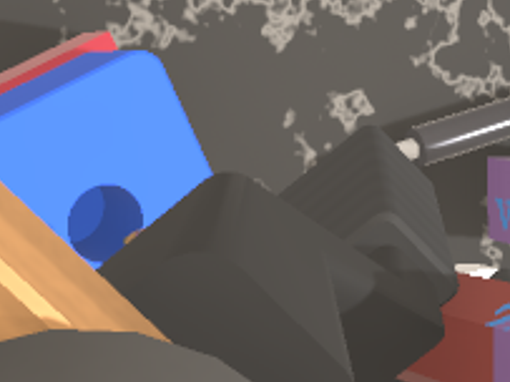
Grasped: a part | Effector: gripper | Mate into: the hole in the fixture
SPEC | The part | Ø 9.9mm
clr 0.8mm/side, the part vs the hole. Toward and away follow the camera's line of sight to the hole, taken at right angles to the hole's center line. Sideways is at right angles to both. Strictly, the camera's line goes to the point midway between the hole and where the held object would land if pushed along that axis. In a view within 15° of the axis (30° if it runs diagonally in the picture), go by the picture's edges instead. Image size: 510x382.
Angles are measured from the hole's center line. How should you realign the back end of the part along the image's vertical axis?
Tilt it down
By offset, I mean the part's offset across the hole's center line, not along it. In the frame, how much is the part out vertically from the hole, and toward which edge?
1.0 mm, toward the bottom edge
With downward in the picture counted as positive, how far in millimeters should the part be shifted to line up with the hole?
-1.0 mm
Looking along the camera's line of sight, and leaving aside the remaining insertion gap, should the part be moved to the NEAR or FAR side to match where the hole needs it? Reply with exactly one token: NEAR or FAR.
NEAR
